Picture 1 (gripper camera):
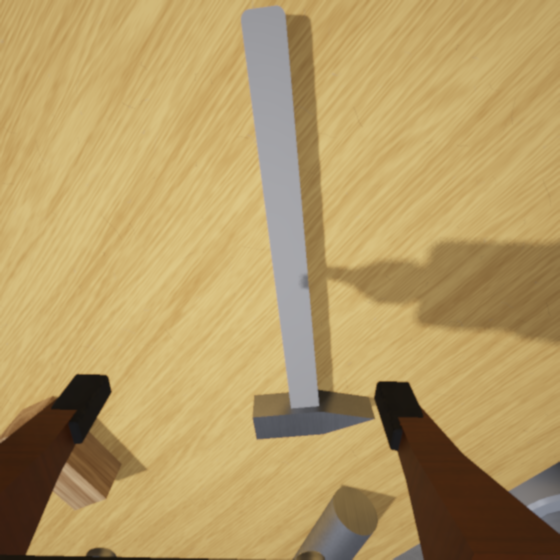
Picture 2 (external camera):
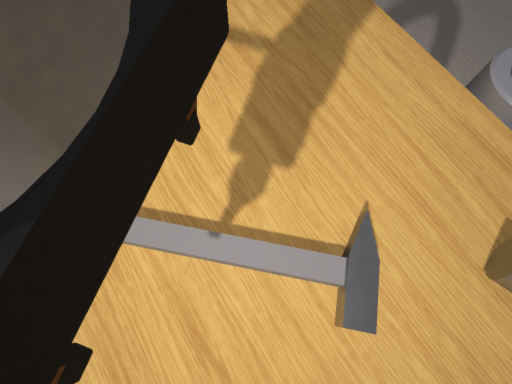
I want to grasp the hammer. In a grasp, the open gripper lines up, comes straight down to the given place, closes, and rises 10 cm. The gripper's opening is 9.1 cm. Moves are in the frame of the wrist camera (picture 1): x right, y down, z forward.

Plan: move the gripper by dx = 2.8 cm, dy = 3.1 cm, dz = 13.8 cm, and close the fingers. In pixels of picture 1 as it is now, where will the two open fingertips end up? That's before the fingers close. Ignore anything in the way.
[238, 373] and [364, 376]

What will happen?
It's held firmly, and lifts cleanly.
